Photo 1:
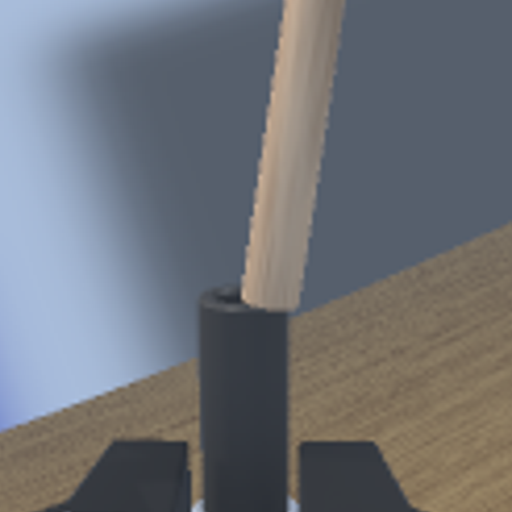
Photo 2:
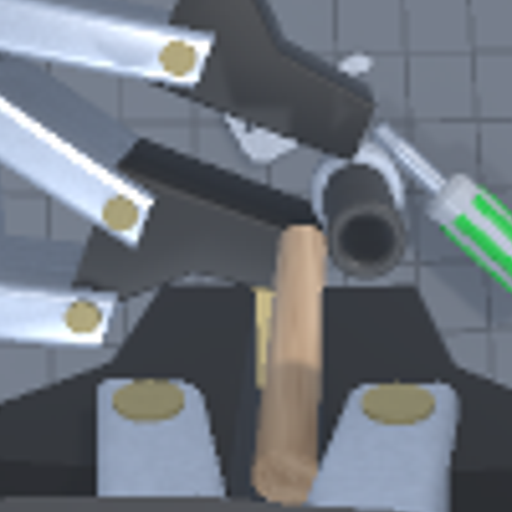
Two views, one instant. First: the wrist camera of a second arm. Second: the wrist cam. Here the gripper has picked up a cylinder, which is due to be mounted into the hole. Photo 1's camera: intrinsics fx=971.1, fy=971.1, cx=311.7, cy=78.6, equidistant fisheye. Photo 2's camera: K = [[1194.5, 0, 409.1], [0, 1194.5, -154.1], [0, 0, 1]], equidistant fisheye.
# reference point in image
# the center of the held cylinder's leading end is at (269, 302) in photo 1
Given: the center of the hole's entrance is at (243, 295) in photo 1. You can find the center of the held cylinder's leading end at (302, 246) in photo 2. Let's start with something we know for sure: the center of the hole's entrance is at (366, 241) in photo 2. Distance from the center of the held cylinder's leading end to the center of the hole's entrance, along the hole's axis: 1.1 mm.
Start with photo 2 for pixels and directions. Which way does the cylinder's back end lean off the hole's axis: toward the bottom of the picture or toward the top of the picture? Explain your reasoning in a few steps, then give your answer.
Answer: Tip at (302, 246)
30 mm back along its center line: (293, 376)
If it were straight, that would be at (302, 332)
The difference has a component of 45.9 px toward the bottom of the picture
At about 10.44 px/mm, that's 45.9 / 10.44 = 4.4 mm
Its back end leans asin(4.4 / 30) = 8° that way, so its tip points toward the top of the picture
Final answer: Down
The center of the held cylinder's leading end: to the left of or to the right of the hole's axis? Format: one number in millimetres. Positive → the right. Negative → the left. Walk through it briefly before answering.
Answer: Tip at (302, 246), hole at (366, 241)
Gap along the axis ≈ 1.1 mm
Pushed straight in, it lands at (302, 243)
Its miss has a component of 64.0 px to the left
Scale that way ≈ 8.9 px/mm
Offset = 64.0 / 8.9 = 7.2 mm
Final answer: -7.2
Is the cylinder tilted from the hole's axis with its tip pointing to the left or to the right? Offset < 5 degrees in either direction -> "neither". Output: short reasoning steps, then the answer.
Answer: Tip at (302, 246)
30 mm back along its center line: (293, 376)
If it were straight, that would be at (302, 332)
The difference has a component of 9.7 px to the left
At about 11.43 px/mm, that's 9.7 / 11.43 = 0.8 mm
Its back end leans asin(0.8 / 30) = 2° that way, so its tip points to the right
Final answer: neither
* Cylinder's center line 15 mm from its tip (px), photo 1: (293, 142)
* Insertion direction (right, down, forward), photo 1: [0.00, 1.00, 0.04]
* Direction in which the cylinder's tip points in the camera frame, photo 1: [-0.15, 0.99, 0.01]
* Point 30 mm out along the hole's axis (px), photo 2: (384, 325)
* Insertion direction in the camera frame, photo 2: [-0.09, 0.08, 0.99]
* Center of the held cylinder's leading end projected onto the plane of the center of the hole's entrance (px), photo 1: (269, 314)
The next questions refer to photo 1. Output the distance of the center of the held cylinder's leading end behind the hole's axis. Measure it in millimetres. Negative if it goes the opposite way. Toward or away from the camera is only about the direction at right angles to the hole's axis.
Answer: -6.7
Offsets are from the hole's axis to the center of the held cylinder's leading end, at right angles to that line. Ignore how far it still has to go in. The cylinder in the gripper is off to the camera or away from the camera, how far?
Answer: To the camera, 6.7 mm.
